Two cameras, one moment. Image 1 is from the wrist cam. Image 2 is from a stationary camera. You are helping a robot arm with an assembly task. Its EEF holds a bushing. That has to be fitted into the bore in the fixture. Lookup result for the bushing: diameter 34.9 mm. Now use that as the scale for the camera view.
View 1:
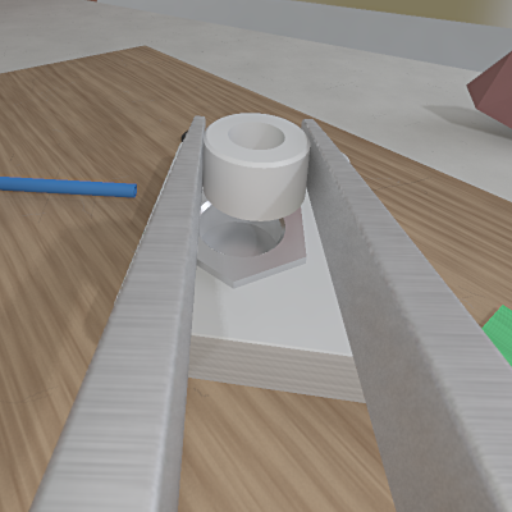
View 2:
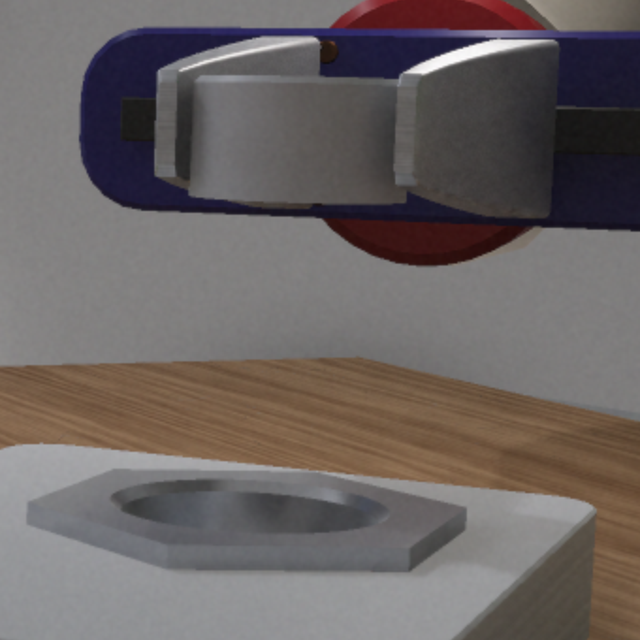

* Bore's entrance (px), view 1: (239, 221)
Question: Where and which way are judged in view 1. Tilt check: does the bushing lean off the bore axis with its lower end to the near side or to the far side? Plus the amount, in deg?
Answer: 0 deg
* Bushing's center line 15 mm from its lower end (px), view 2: (301, 105)
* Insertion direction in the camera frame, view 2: [-0.02, 0.99, 0.11]
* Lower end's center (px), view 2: (297, 198)
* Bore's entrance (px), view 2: (248, 504)
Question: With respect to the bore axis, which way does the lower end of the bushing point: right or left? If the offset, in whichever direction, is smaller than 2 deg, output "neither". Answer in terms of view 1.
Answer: neither
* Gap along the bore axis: 44.2 mm
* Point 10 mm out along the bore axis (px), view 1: (240, 203)
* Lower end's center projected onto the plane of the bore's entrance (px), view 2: (285, 466)
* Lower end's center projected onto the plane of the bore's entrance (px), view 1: (248, 287)
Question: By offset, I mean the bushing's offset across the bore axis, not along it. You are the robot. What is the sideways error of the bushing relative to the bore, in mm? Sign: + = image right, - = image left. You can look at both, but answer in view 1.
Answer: +4.7 mm
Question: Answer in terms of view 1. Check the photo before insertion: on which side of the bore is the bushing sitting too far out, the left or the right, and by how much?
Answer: The right, 4.7 mm
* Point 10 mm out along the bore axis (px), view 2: (251, 438)
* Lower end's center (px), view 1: (253, 185)
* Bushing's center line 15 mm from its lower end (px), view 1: (255, 146)
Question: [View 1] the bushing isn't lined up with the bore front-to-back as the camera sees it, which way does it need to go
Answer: back, away from the camera
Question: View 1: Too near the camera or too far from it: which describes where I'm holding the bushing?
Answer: Too near the camera.
